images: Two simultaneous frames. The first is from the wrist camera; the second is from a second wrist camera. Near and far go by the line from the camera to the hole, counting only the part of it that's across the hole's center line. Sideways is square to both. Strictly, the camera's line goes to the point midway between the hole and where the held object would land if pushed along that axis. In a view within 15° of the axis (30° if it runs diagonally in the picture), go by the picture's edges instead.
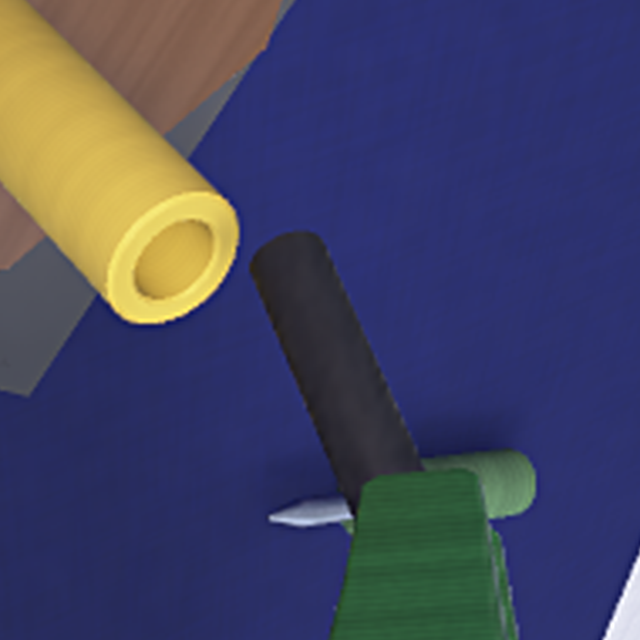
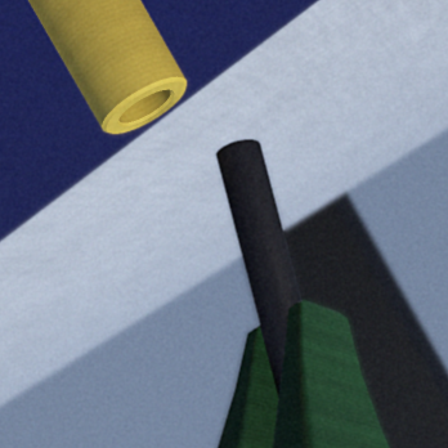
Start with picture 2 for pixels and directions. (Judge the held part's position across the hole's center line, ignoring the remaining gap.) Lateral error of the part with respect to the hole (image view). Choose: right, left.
Right
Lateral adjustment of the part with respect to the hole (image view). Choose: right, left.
Left
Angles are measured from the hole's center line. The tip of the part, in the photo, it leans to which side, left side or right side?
right
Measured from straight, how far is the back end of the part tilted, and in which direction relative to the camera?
10°, toward the camera
